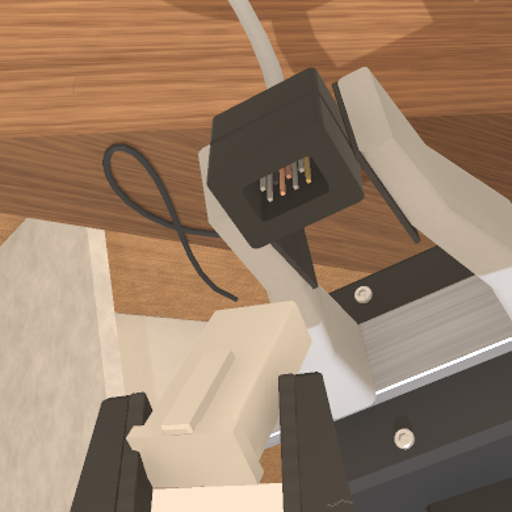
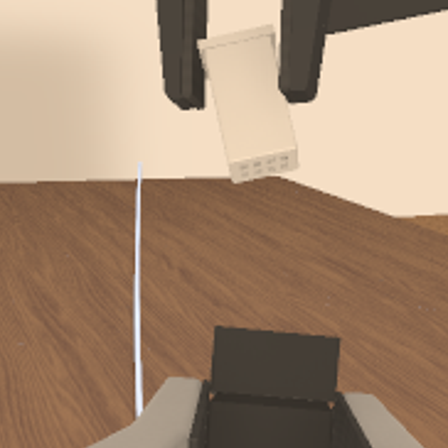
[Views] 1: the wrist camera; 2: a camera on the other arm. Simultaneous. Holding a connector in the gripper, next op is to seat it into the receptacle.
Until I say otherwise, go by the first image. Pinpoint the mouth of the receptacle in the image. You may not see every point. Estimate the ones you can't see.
(286, 189)
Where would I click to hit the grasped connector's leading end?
(263, 326)
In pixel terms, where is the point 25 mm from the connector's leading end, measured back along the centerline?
(193, 456)
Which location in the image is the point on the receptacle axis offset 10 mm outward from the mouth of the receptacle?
(287, 223)
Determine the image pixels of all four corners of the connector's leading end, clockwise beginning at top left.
(213, 309), (295, 298), (314, 343), (232, 351)
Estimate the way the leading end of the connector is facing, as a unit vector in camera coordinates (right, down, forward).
[0.31, -0.49, 0.82]
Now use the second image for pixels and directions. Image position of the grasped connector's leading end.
(264, 166)
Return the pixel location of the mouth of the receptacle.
(275, 337)
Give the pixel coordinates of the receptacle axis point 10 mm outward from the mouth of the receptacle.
(279, 284)
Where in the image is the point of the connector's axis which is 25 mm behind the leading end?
(238, 51)
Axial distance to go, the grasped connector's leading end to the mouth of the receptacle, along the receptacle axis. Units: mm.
31.7 mm
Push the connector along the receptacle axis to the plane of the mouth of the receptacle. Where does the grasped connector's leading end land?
(250, 335)
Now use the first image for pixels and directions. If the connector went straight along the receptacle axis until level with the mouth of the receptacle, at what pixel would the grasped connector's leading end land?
(262, 201)
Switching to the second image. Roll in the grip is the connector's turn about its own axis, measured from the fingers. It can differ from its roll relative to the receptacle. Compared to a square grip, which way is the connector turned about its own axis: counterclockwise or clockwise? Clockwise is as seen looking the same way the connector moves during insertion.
Counterclockwise
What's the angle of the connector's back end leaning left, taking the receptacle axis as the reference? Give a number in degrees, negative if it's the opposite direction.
16.1
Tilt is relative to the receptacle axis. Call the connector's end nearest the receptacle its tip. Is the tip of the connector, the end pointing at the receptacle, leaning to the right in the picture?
Yes
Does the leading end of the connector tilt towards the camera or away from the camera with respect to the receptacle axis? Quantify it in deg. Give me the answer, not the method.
Towards, 10.8 deg
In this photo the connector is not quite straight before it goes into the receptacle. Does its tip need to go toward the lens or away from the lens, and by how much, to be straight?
Away from the lens, 10.8°
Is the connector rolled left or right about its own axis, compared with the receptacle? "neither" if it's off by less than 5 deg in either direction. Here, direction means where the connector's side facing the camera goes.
Left
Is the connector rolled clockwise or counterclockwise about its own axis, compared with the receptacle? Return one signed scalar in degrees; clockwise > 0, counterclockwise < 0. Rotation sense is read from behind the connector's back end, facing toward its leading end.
7.3
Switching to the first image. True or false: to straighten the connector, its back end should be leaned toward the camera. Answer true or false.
false
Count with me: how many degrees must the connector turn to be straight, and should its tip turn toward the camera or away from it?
2.7 degrees, toward the camera.
